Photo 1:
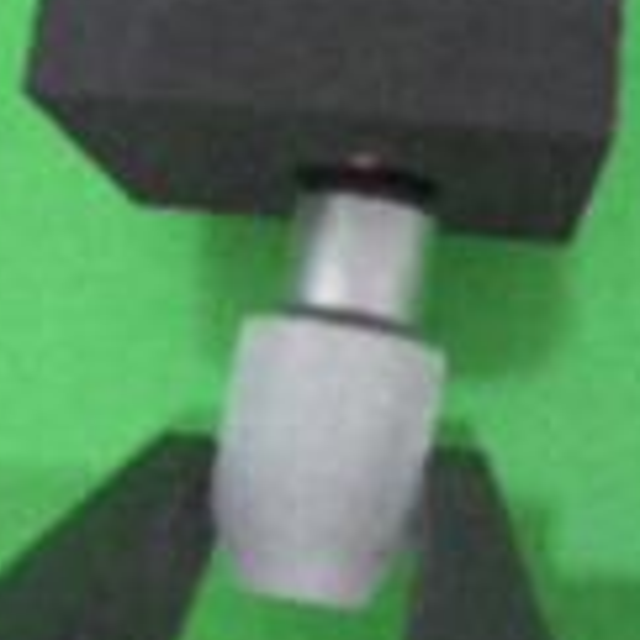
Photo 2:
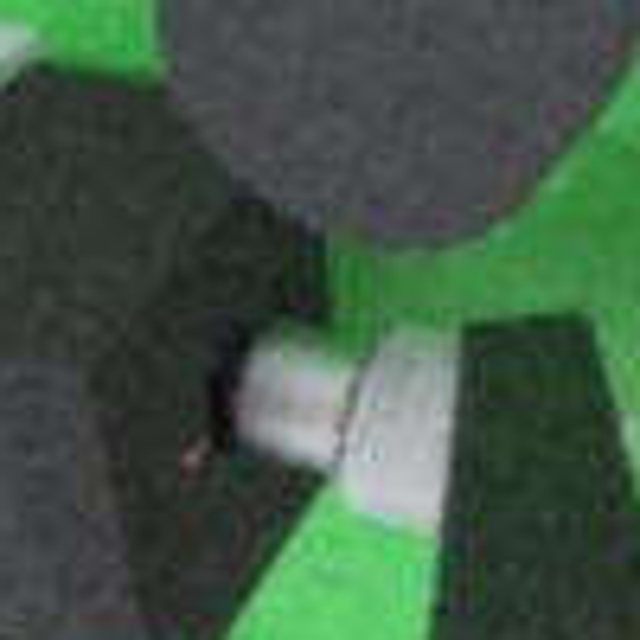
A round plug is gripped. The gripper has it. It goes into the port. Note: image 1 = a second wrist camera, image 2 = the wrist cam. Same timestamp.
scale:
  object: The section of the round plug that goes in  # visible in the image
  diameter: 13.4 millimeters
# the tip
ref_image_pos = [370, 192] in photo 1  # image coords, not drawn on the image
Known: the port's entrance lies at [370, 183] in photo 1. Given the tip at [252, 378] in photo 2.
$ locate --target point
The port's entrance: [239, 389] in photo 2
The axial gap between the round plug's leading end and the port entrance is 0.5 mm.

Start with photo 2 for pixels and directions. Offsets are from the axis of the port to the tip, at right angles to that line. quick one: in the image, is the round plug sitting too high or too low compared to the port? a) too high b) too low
a
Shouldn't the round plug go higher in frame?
No
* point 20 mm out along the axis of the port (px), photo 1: [347, 398]
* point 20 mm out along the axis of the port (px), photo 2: [428, 434]
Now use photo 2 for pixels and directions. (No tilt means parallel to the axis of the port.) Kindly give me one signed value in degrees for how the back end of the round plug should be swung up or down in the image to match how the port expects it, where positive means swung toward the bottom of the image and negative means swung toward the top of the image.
-3°
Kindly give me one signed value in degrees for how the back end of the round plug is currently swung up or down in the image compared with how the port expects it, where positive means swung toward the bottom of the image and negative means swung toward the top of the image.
+3°
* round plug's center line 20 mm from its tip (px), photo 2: [440, 434]
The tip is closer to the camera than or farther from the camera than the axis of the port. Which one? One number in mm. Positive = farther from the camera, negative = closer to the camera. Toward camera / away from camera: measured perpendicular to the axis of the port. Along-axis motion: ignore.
1
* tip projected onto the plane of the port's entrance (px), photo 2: [247, 377]
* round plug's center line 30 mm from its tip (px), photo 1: [312, 511]
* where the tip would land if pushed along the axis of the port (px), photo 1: [371, 187]
